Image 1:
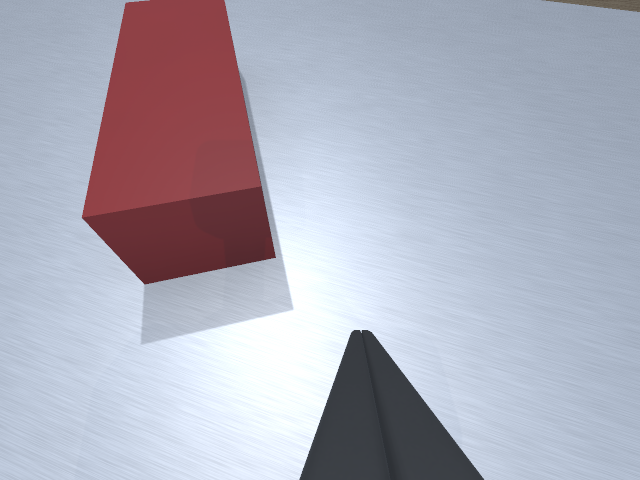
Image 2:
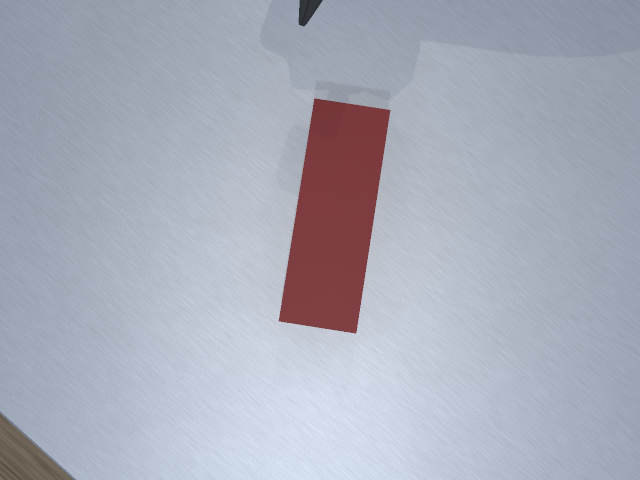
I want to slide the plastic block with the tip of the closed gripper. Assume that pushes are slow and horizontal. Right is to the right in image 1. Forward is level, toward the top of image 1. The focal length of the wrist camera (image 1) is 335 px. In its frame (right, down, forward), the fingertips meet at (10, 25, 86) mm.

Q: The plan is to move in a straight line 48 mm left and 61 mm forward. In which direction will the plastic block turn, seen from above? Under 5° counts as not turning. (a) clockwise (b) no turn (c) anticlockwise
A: b

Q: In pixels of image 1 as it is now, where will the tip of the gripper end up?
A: (216, 169)

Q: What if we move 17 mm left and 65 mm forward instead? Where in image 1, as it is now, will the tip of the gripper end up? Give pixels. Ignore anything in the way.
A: (301, 161)

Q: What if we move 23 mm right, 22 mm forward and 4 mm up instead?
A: (435, 255)
